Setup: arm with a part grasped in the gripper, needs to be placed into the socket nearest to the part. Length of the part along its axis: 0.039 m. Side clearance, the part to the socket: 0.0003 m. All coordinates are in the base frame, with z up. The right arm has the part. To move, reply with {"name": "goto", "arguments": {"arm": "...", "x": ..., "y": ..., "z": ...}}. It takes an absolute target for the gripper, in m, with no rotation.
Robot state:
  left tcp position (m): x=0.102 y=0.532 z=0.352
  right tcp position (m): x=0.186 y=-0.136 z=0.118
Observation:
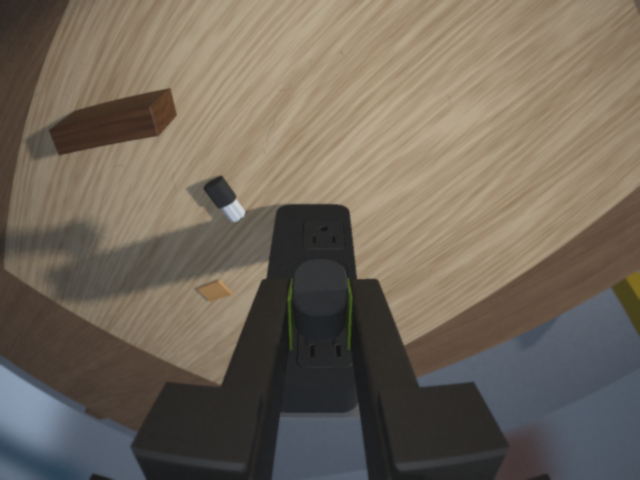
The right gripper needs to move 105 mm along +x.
{"name": "goto", "arguments": {"arm": "right", "x": 0.291, "y": -0.136, "z": 0.118}}
